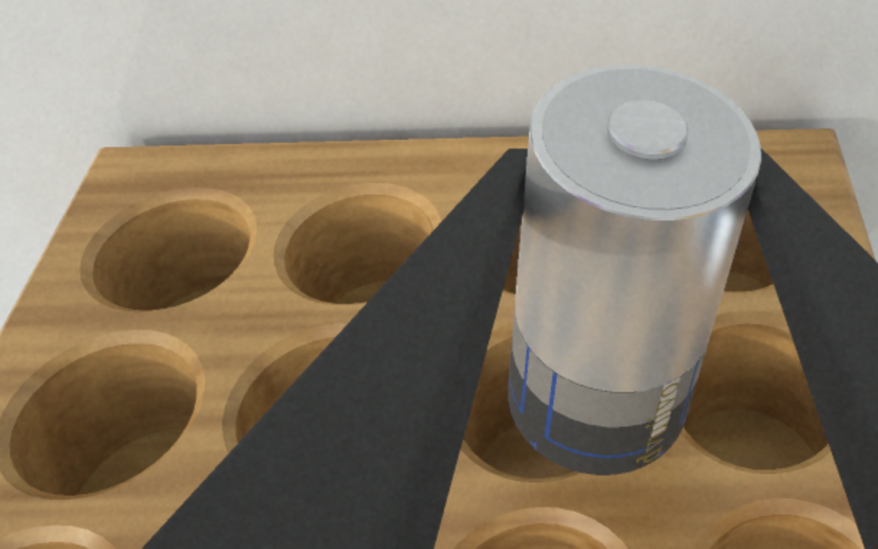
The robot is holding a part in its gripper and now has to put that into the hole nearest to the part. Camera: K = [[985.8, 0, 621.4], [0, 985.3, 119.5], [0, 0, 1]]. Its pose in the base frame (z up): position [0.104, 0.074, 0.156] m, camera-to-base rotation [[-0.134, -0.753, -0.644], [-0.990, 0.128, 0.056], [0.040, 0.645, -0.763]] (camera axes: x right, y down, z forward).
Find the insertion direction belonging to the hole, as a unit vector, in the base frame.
[-0.99, 0.13, 0.00]

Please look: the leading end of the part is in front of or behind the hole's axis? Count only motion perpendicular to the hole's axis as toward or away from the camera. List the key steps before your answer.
Tip at [598, 393], hole at [541, 393]
Gap along the axis ≈ 8.2 mm
Pushed straight in, it lands at [599, 425]
Its miss has a component of 36.4 px toward the viewer
Scale that way ≈ 5.73 px/mm
Offset = 36.4 / 5.73 = 6.4 mm
Final answer: in front

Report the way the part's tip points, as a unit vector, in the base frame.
[-0.97, 0.26, 0.00]

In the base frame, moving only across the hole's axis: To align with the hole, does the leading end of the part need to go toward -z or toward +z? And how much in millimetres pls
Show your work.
Move to the right ≈ -8.3 mm, along [-0.13, -0.99, -0.05]
Move away from the viewer ≈ 6.4 mm, along [0.01, 0.05, -1.00]
z: -8.3 × -0.05 + 6.4 × -1.0 = -6.0 mm
Final answer: -z, 6.0 mm

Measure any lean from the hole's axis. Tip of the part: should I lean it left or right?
Right.

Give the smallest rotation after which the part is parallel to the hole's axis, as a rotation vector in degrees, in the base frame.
[0, 0, 7]

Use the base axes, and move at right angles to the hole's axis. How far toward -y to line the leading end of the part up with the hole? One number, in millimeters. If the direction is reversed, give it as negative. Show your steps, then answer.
Move to the right ≈ -8.3 mm, along [-0.13, -0.99, -0.05]
Move away from the viewer ≈ 6.4 mm, along [0.01, 0.05, -1.00]
y: -8.3 × -0.99 + 6.4 × 0.05 = 8.5 mm
Final answer: -8.5

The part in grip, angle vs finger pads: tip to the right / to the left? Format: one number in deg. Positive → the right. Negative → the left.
-7

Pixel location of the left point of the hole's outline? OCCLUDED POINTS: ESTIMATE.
[455, 400]

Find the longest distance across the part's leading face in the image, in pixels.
180 px

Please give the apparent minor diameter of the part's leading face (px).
154 px

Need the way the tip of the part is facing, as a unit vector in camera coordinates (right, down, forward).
[-0.12, 0.76, 0.64]
